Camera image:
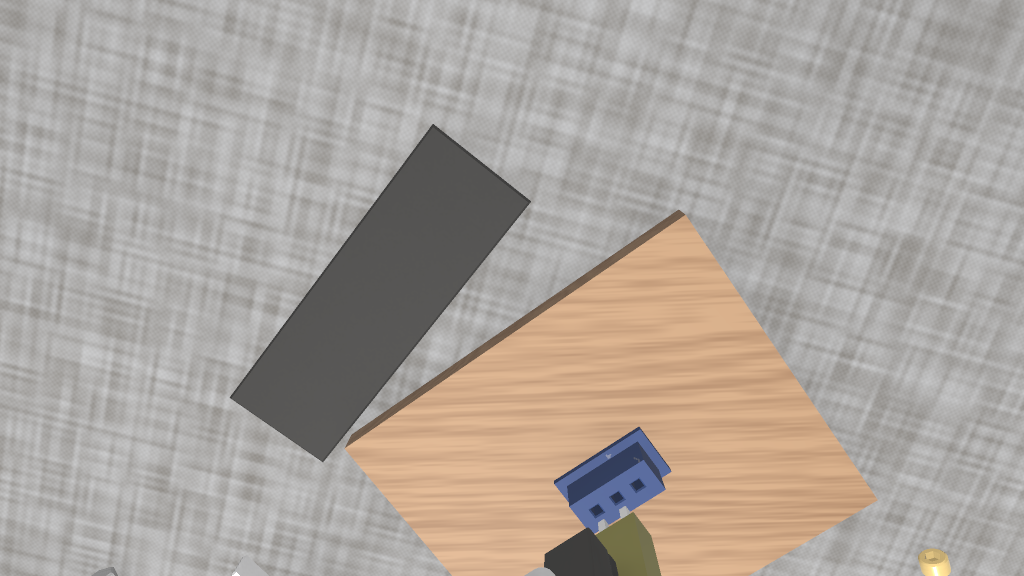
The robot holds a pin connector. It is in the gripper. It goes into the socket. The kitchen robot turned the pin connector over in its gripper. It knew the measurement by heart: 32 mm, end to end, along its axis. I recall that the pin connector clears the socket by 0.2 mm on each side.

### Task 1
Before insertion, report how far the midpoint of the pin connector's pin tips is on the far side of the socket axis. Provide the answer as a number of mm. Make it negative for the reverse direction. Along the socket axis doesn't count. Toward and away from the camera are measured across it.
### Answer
1.0
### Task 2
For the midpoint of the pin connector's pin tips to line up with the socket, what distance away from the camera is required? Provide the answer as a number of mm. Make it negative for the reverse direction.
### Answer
-1.0
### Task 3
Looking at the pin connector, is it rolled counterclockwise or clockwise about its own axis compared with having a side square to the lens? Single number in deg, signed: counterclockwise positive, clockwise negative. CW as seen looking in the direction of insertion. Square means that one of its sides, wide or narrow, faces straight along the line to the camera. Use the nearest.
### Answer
27.0
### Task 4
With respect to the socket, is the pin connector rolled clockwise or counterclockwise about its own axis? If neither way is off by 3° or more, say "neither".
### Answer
neither
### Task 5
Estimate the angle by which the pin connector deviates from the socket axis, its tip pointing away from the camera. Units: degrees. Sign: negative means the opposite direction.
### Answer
1.1
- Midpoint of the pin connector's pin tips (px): (603, 523)
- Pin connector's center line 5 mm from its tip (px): (605, 537)
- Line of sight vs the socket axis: 30.9°
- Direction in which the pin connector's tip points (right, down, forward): [0.04, -0.24, 0.97]
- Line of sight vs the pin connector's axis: 31.4°
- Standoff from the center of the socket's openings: 6.6 mm
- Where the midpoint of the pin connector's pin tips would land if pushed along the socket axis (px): (599, 505)
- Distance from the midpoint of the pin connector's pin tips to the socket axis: 4.0 mm
